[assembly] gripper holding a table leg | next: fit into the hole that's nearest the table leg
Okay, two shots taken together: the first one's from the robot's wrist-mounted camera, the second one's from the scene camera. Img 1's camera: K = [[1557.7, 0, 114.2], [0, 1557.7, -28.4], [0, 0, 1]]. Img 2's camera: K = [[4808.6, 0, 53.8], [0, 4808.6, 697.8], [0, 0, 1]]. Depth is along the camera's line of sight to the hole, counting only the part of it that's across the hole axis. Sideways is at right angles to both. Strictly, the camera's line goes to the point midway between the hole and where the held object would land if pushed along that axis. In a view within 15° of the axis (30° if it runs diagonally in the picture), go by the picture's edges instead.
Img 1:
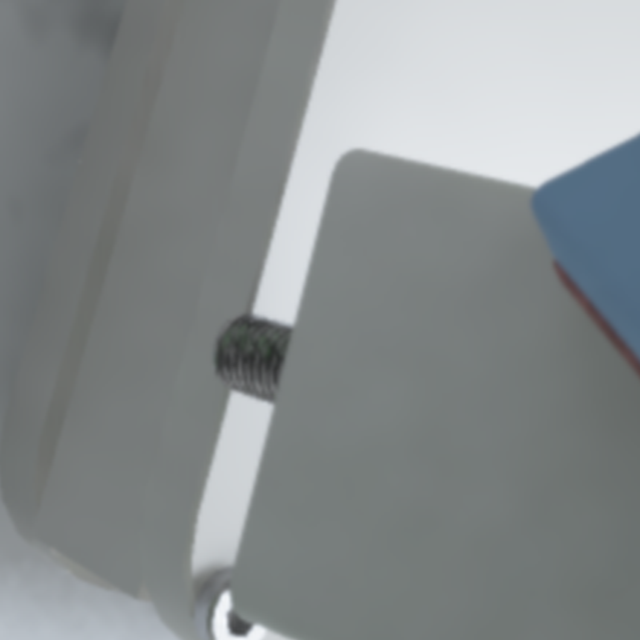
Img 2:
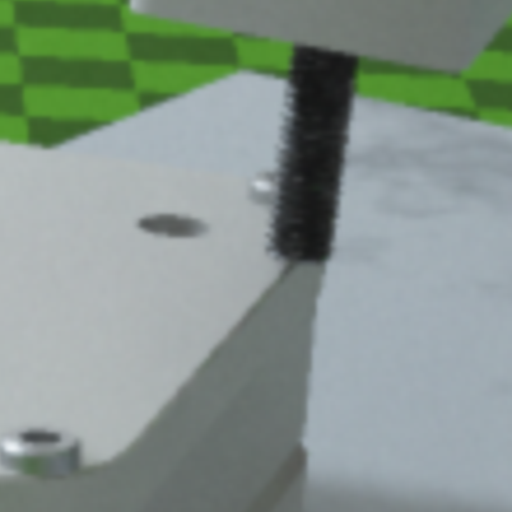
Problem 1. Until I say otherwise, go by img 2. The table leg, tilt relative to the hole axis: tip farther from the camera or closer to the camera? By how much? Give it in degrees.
farther, 1.7 degrees

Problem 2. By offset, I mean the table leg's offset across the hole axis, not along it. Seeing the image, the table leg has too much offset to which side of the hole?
The right

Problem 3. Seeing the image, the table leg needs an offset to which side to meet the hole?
The left

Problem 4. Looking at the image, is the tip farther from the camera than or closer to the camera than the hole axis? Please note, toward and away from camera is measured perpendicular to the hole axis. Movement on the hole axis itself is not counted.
closer

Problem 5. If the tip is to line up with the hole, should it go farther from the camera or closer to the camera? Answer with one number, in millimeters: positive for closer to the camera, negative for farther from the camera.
-9

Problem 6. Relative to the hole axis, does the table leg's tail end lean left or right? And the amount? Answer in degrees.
right, 2.6 degrees

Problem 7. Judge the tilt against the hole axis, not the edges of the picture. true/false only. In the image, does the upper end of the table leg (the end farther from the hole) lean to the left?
false
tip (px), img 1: (242, 351)
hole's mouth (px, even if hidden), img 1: (331, 455)
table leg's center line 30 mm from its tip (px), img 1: (544, 446)
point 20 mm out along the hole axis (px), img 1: (527, 534)
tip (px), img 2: (297, 254)
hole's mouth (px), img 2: (174, 225)
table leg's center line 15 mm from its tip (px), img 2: (321, 84)
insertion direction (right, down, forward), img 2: [-0.06, 0.92, 0.38]
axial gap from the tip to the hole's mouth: 1 mm
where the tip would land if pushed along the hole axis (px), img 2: (297, 265)
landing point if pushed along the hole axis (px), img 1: (234, 349)

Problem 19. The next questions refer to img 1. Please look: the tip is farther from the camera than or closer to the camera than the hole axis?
closer

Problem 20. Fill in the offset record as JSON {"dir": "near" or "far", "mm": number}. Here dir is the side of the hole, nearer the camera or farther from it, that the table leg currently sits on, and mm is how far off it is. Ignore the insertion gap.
{"dir": "near", "mm": 13}
